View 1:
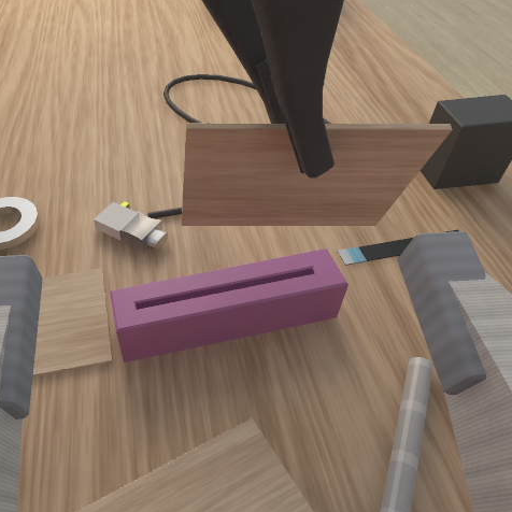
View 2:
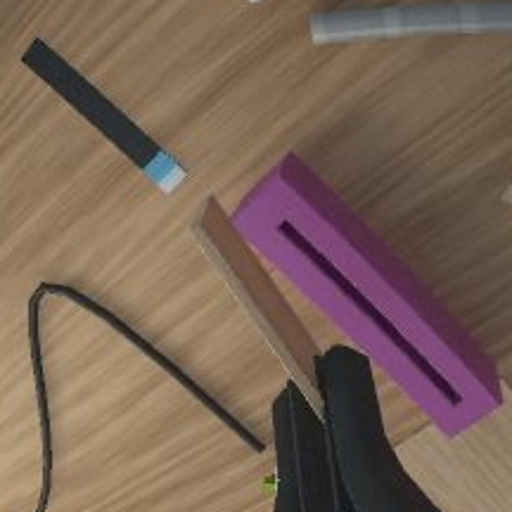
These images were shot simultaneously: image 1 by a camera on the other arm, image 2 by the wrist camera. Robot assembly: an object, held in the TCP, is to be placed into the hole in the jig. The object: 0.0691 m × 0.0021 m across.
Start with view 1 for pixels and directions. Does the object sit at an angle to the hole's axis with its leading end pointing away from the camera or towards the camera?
away
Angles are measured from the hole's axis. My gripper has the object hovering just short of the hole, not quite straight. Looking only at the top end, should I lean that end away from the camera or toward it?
Away from the camera.
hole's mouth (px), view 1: (226, 287)
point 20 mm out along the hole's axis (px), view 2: (375, 357)
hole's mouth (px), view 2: (377, 317)
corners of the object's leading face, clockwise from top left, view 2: (205, 201), (213, 195), (372, 428), (364, 433)
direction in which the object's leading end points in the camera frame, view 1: [0.00, 0.43, 0.90]
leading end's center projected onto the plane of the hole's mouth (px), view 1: (271, 265)
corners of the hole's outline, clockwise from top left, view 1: (135, 302), (312, 267), (315, 272), (136, 308)
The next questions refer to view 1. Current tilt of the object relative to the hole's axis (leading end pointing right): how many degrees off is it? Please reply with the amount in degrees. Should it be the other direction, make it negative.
-6.5
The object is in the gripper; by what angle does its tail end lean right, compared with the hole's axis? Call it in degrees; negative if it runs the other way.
+6.5
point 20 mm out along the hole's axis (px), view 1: (228, 251)
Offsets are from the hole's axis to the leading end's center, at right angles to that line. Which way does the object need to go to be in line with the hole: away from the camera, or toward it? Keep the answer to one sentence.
It needs to go toward the camera.
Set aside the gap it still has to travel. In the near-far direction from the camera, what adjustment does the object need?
Move it nearer the camera.
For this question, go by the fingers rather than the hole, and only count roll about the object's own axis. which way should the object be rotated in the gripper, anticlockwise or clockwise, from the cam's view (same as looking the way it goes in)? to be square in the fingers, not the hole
anticlockwise
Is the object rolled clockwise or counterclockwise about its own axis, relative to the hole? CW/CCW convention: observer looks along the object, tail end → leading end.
clockwise
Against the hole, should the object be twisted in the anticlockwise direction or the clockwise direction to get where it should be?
anticlockwise
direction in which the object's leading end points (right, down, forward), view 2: [0.05, -0.36, 0.93]
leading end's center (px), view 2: (294, 320)
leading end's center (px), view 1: (278, 223)
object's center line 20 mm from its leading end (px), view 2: (302, 347)
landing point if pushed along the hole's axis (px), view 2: (305, 280)
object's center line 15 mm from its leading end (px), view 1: (287, 200)
